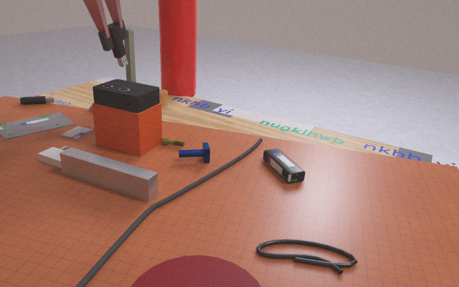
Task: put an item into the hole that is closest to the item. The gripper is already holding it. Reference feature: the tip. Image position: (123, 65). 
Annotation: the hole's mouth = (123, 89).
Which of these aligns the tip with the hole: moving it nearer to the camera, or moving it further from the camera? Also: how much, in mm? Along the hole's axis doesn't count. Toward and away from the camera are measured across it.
Hard to tell from this view: somewhere between 6 mm nearer and 10 mm further. I'd look again from closer, or from another side.
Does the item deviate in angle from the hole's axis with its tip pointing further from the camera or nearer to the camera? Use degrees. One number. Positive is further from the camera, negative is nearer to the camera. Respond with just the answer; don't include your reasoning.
14
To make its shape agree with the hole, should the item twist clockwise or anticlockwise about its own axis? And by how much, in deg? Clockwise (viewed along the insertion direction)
Hard to tell from this view: probably between 20° clockwise and 42° anticlockwise. I'd look again from closer, or from another side.
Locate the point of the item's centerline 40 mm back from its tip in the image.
(112, 30)
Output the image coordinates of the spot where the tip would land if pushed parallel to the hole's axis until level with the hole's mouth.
(124, 88)
